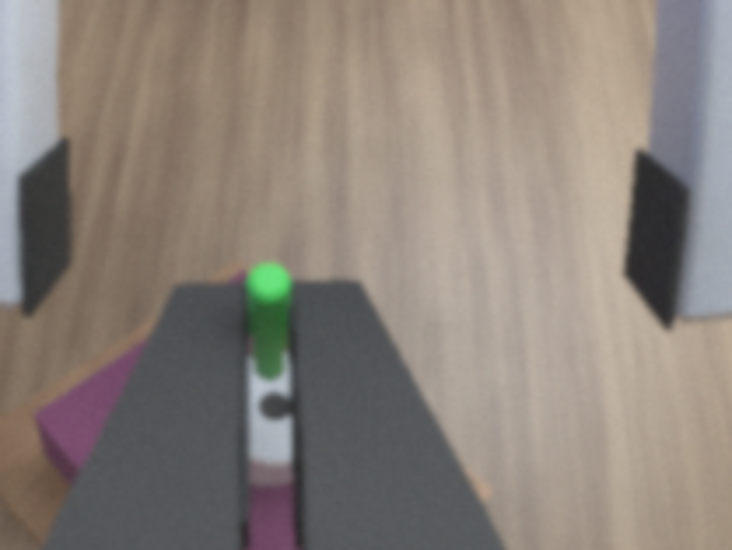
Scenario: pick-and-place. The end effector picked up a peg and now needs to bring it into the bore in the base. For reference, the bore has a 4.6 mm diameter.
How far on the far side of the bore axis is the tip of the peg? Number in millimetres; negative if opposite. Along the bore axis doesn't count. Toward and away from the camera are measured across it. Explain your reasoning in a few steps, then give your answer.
Leading end at (269, 367), bore at (274, 406)
Gap along the axis ≈ 11.0 mm
Pushed straight in, it lands at (260, 397)
Its miss has a component of 4.7 px away from the camera
Scale that way ≈ 6.48 px/mm
Offset = 4.7 / 6.48 = 0.7 mm
Answer: 0.7
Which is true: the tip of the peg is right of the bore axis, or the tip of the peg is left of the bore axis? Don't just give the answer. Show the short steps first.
Leading end at (269, 367), bore at (274, 406)
Gap along the axis ≈ 11.0 mm
Pushed straight in, it lands at (260, 397)
Its miss has a component of 15.9 px left
Scale that way ≈ 7.31 px/mm
Offset = 15.9 / 7.31 = 2.2 mm
Answer: left
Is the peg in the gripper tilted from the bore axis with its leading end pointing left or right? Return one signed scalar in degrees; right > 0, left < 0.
4
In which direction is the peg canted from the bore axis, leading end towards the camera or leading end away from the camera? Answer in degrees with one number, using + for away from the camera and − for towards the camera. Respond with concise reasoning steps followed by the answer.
If it were straight, the peg would be seen about 24° from end-on
It's seen about 16° from end-on
Its tail end leans 24 - 16 = 8° towards the camera, so its leading end points away from the camera
Answer: 8
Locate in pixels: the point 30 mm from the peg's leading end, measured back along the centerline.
(268, 290)
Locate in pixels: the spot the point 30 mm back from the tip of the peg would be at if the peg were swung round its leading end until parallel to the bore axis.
(300, 256)
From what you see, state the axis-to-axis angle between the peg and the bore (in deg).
10°
